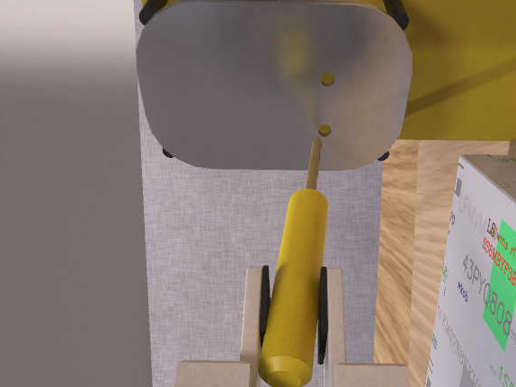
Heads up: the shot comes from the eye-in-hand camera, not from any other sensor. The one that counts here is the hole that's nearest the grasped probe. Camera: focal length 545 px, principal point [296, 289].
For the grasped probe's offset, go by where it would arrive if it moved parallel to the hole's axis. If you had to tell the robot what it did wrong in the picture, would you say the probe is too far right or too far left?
I'd say it's too far left.
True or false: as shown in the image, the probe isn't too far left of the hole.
False
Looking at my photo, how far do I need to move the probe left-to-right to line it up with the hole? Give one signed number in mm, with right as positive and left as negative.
+2.3 mm
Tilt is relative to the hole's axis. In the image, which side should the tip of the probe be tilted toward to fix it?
Left
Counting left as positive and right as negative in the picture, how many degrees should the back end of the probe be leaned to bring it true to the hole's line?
-6°
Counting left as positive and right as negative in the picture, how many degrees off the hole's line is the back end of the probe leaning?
6°
